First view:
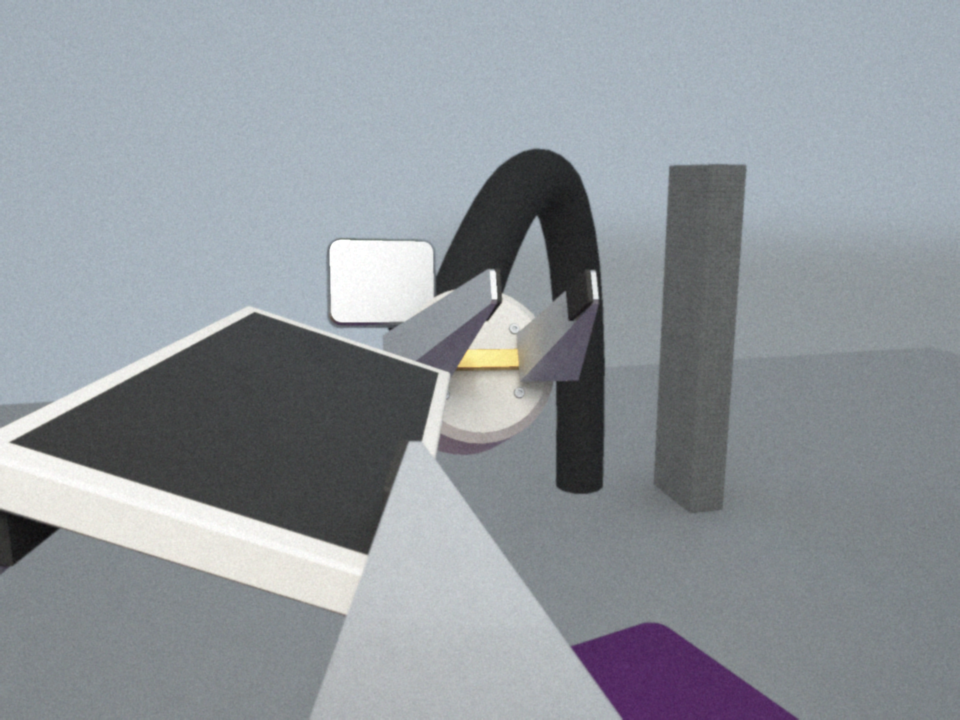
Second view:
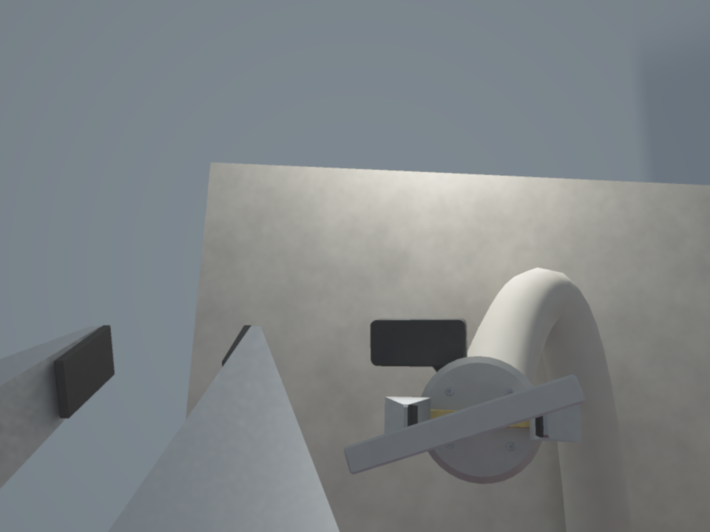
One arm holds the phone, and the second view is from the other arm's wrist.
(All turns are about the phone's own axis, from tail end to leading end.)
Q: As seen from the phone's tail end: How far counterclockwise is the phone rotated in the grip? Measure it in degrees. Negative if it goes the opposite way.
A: -19
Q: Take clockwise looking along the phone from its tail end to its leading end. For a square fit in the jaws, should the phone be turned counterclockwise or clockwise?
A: Counterclockwise
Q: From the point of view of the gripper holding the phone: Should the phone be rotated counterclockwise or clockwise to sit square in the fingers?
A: Counterclockwise
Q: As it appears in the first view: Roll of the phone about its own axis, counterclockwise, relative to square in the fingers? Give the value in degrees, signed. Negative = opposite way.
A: -19
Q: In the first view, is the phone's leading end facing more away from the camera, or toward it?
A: Away
